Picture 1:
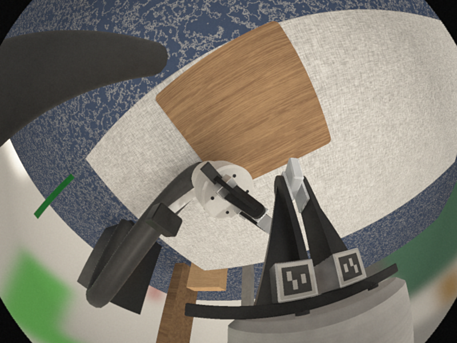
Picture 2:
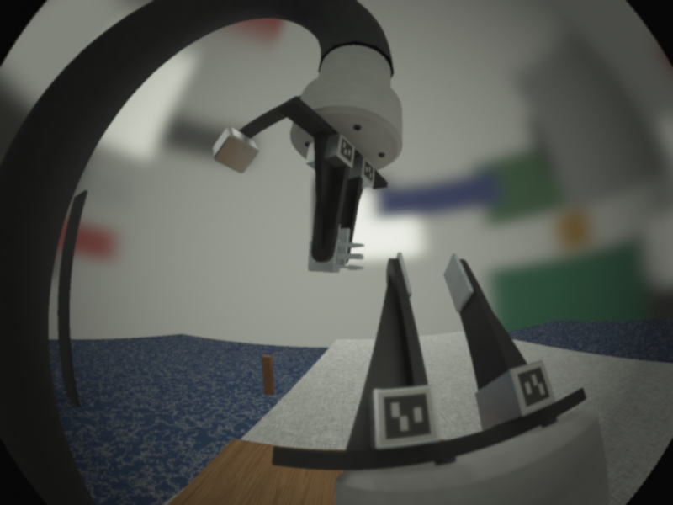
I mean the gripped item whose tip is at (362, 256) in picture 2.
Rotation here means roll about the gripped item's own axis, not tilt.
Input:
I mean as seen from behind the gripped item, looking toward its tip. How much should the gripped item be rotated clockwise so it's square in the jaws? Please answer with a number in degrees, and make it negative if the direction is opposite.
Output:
-7
